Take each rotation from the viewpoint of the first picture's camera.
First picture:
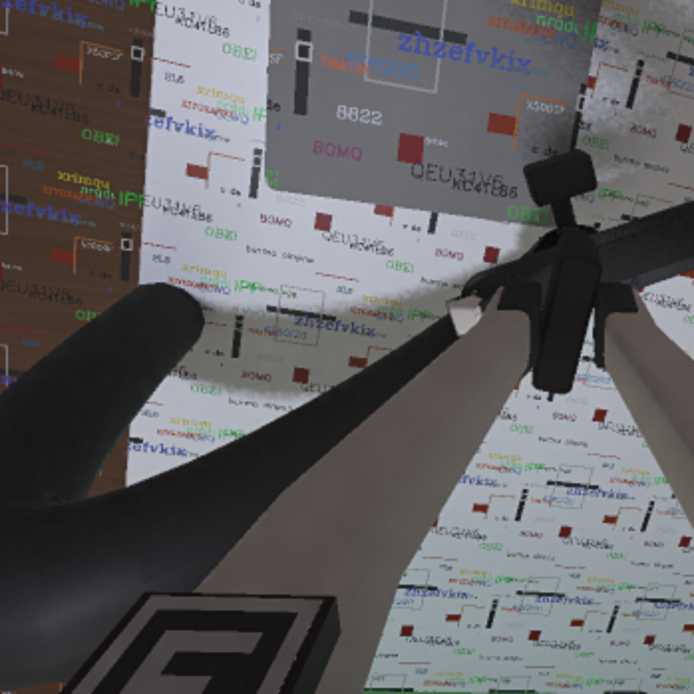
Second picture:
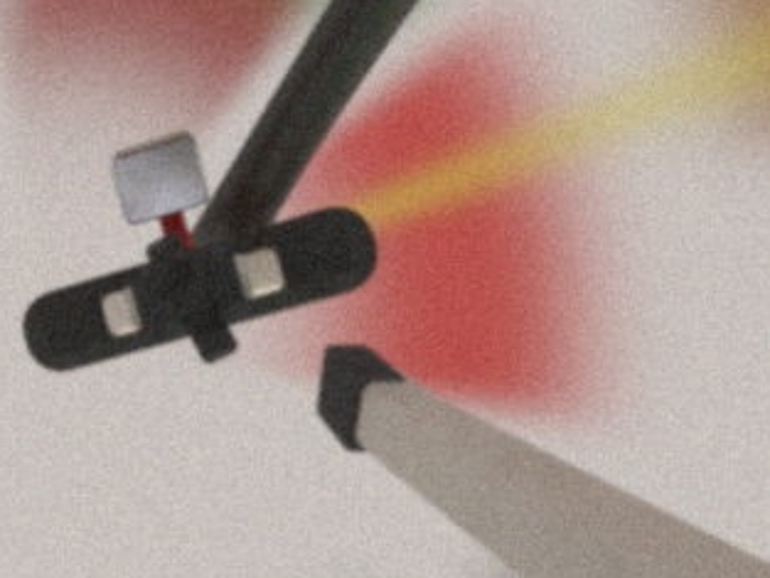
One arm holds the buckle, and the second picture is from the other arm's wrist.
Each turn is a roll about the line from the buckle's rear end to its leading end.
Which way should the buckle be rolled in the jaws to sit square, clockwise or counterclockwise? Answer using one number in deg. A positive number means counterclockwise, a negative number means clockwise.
11.9
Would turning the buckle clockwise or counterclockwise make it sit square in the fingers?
Counterclockwise
